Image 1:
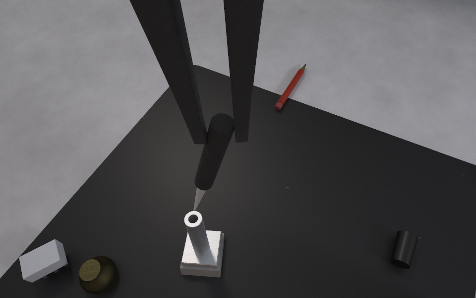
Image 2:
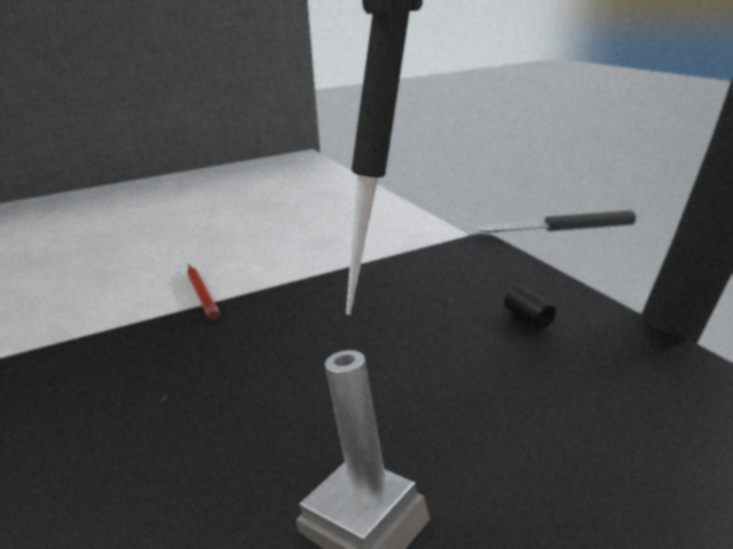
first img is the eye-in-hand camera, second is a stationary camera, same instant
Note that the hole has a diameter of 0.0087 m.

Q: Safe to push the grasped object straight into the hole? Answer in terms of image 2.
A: Not yet. Tilt the grasped object's back end 17° left and 6° to the near side, pivoting on its leading end. Shift the grasped object 4.8 mm left and 1.4 mm to the near side. Then push it straight in.
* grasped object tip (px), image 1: (194, 210)
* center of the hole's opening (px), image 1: (193, 218)
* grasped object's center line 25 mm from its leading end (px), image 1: (198, 198)
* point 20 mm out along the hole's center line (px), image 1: (189, 206)
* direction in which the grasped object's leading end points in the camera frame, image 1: [-0.23, 0.51, 0.83]
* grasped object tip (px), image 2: (348, 314)
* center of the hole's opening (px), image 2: (344, 360)
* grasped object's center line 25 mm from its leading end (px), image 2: (357, 252)
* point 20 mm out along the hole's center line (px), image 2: (336, 316)
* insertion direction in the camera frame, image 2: [0.14, 0.92, 0.38]
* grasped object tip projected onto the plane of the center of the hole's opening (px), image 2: (356, 356)
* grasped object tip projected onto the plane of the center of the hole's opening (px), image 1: (197, 221)

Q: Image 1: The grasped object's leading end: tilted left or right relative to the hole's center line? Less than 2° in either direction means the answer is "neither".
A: left
